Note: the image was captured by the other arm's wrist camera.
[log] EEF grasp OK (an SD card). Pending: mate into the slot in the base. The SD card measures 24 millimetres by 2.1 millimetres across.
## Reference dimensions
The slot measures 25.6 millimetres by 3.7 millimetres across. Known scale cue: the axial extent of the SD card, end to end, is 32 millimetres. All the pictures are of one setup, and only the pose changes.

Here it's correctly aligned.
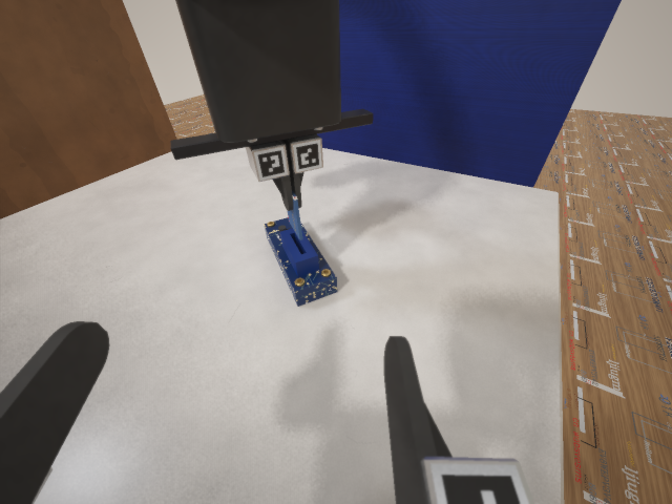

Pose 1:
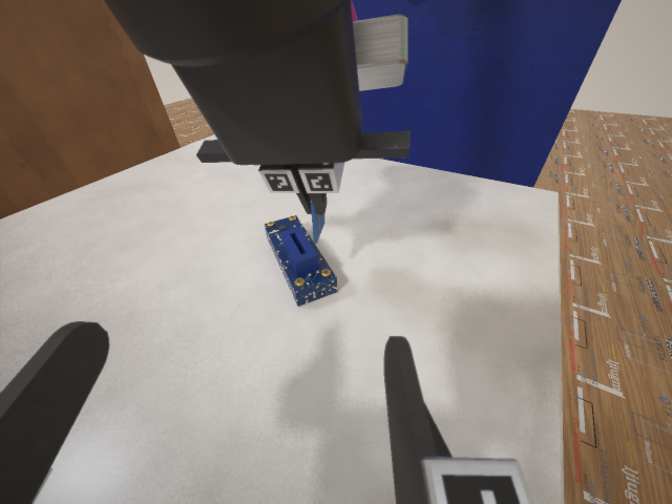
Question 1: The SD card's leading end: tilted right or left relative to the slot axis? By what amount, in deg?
1 deg left
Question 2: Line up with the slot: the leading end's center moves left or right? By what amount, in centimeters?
1.59 cm left
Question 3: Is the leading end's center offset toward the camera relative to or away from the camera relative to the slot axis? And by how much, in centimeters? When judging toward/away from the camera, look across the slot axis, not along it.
0.55 cm toward
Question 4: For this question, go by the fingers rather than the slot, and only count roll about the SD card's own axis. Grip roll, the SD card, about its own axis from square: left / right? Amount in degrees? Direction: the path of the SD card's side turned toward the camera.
1 deg right
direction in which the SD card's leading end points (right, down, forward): [0.01, 0.76, 0.65]

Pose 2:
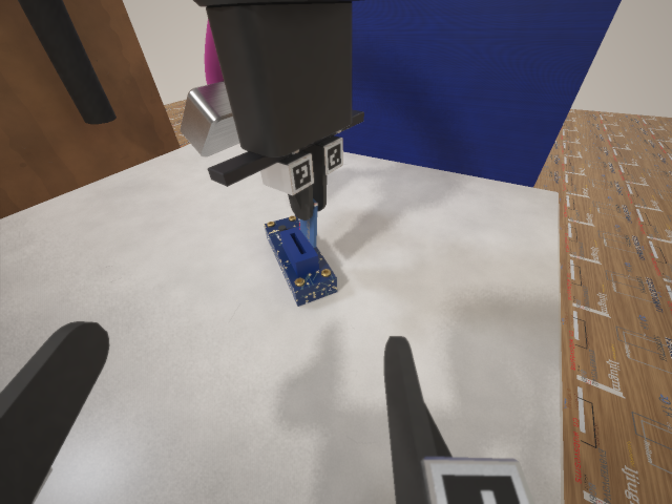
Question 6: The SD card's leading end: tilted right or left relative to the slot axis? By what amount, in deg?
6 deg left
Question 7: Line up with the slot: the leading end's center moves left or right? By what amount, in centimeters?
0.74 cm left
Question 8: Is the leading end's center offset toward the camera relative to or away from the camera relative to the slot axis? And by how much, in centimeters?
0.47 cm toward
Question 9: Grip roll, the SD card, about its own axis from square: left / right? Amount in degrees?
26 deg left
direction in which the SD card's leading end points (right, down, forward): [-0.06, 0.80, 0.59]

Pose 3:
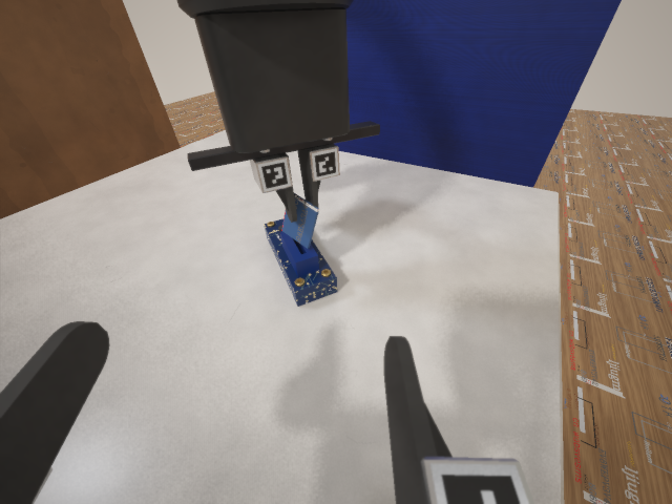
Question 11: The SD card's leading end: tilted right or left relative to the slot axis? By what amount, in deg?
16 deg left
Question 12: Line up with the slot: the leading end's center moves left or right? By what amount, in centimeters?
0.13 cm right
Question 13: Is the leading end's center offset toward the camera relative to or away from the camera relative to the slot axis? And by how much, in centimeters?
0.16 cm toward
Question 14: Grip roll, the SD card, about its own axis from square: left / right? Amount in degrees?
29 deg right
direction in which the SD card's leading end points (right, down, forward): [-0.26, 0.74, 0.62]

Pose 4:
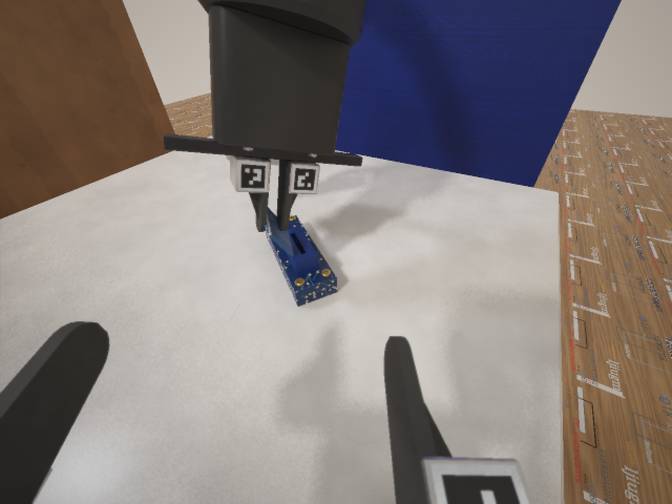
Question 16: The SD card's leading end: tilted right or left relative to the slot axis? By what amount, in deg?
21 deg right
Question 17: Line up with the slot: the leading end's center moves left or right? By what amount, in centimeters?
0.56 cm right
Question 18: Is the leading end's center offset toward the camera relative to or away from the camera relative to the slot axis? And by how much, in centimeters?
0.26 cm toward
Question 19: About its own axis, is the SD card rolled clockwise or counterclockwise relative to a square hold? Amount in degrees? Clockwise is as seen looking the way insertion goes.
2 deg clockwise
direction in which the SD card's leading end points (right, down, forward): [0.31, 0.42, 0.85]

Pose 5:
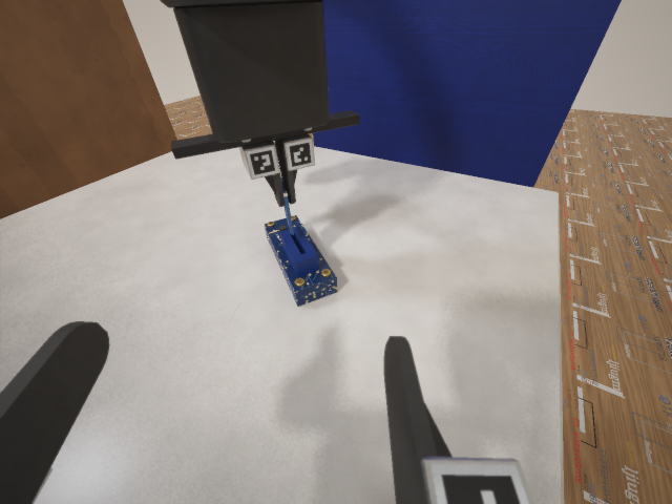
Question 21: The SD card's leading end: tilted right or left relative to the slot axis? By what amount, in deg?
0 deg
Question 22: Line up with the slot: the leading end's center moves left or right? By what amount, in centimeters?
0.35 cm right
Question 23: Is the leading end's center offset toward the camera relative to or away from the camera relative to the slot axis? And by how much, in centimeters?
1.28 cm away
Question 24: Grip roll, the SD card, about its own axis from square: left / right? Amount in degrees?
8 deg left
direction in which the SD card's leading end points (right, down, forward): [0.04, 0.75, 0.66]

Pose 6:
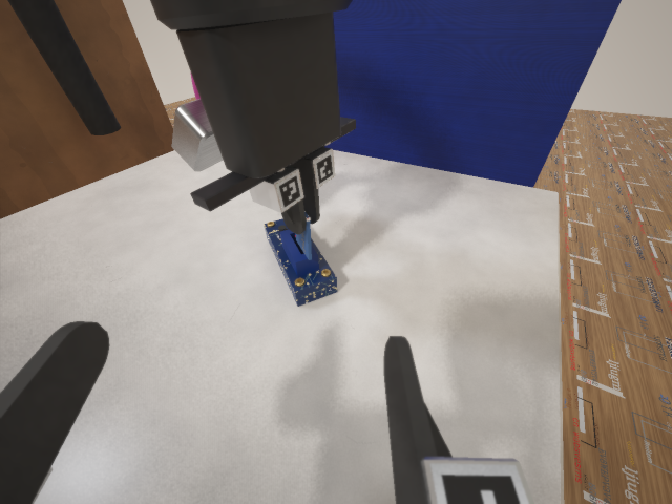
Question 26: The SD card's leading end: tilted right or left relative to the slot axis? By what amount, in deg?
3 deg left
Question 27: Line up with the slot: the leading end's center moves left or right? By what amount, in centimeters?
0.33 cm left
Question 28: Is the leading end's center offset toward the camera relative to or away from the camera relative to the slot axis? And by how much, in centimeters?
1.14 cm toward
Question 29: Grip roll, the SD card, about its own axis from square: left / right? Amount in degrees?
26 deg left
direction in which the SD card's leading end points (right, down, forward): [-0.02, 0.77, 0.64]

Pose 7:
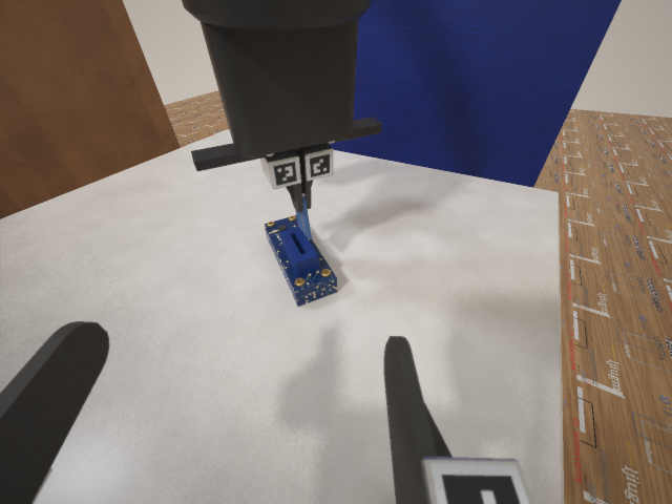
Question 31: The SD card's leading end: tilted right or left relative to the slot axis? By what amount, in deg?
2 deg right
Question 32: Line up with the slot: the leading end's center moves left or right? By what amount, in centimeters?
0.61 cm left
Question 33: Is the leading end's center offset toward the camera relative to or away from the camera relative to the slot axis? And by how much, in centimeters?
0.49 cm away
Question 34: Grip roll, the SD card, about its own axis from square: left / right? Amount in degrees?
0 deg
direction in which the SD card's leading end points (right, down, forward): [0.10, 0.87, 0.49]
